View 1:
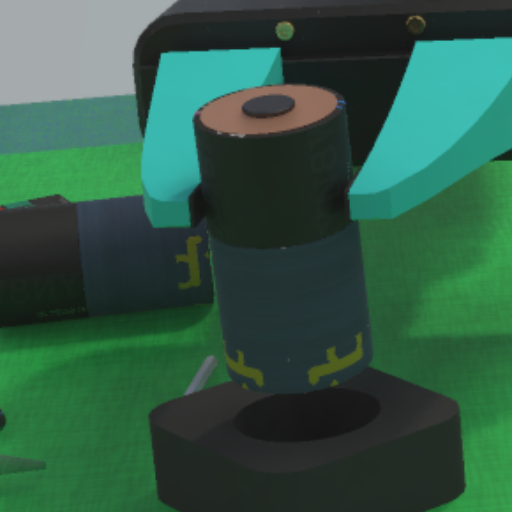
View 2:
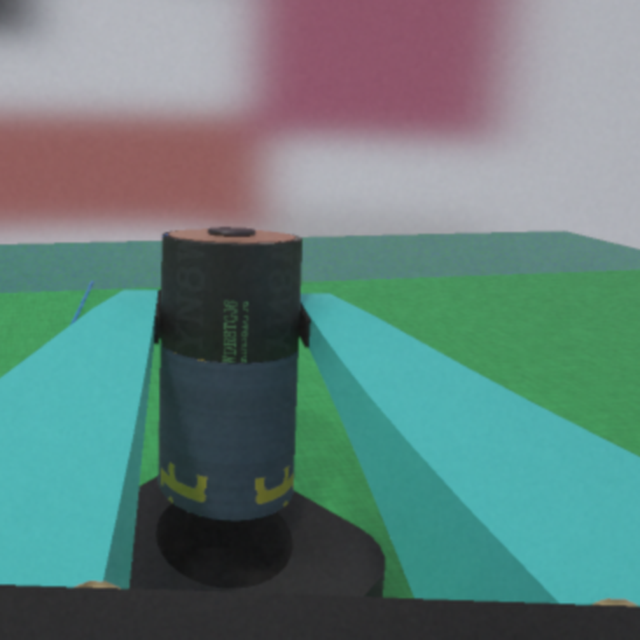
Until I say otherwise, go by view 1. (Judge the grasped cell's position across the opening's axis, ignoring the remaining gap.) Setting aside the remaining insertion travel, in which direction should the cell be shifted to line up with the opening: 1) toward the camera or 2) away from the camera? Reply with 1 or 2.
2
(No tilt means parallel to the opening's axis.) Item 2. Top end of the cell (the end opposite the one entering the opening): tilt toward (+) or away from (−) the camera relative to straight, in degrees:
6°
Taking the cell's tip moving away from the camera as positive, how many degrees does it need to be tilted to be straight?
-6°
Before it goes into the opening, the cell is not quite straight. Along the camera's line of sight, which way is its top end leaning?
Toward the camera
